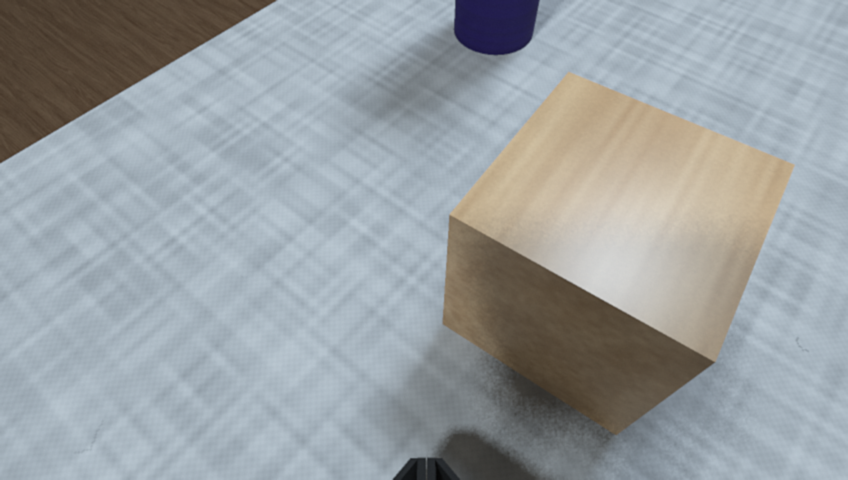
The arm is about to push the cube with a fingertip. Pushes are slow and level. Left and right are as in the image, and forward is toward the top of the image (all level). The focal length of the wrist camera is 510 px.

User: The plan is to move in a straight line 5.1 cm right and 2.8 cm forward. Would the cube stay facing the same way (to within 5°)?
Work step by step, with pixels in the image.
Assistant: The push goes from (426, 477) to (649, 344).
In the image, it goes mostly right.
The center of mass is at (592, 256).
The push's line passes below the center of mass.
Pushing right, below the center of mass, turns it counterclockwise.
Answer: No
